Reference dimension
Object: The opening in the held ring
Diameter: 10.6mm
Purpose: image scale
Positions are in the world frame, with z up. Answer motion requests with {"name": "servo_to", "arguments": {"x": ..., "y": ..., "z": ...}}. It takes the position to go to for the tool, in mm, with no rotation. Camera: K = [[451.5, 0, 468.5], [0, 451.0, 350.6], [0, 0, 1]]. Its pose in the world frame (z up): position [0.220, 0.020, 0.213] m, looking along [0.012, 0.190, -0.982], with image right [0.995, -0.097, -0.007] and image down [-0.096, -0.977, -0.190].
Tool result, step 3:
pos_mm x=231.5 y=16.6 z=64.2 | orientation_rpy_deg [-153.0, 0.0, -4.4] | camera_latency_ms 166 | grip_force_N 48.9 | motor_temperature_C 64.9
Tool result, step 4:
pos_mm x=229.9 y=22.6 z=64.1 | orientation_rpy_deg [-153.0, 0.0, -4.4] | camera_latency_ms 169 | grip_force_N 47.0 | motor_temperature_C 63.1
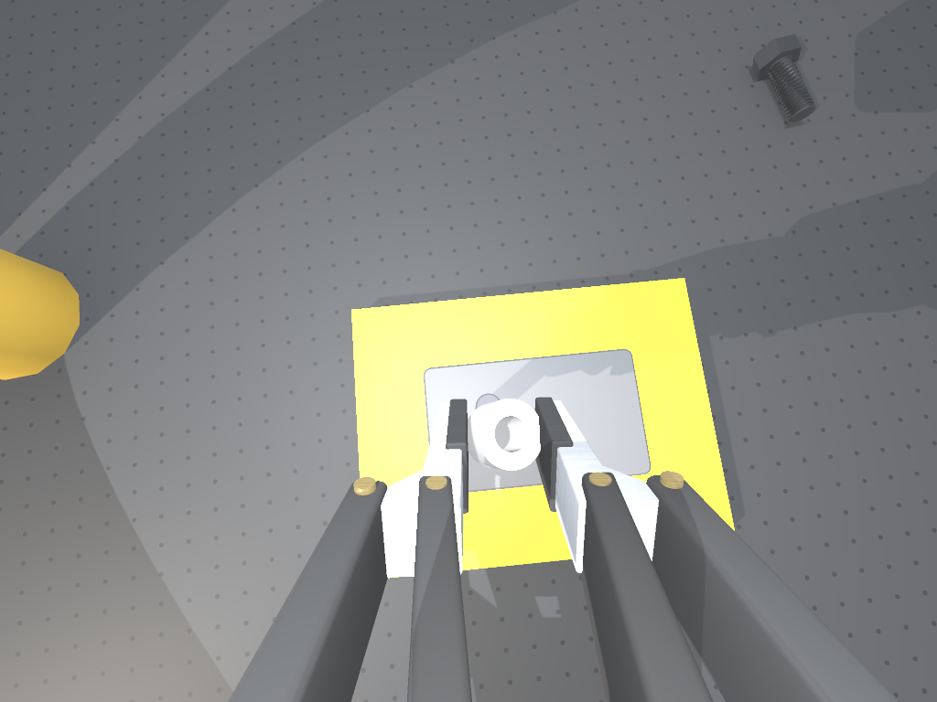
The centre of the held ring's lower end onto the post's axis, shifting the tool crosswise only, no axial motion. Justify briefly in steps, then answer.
Now at x=229.9 y=22.6 z=64.1
Move by x=-0.8 y=9.6 z=0.0
x: 229.9 - 0.8 = 229.1
y: 22.6 + 9.6 = 32.2
z: 64.1 + 0.0 = 64.1
=> {"name": "servo_to", "arguments": {"x": 229.1, "y": 32.2, "z": 64.1}}
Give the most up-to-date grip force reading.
47.0 N
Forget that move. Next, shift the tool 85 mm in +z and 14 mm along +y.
{"name": "servo_to", "arguments": {"x": 229.9, "y": 36.6, "z": 149.1}}
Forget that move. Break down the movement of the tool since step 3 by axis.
x=-1.6 y=6.0 z=-0.1
